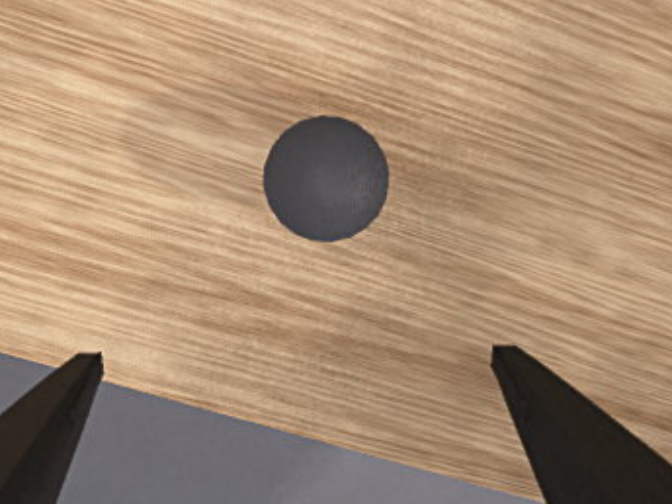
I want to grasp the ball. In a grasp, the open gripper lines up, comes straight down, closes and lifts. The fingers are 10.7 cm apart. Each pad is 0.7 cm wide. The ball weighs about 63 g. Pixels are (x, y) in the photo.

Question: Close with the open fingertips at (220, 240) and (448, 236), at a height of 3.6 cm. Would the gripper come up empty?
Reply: Yes.
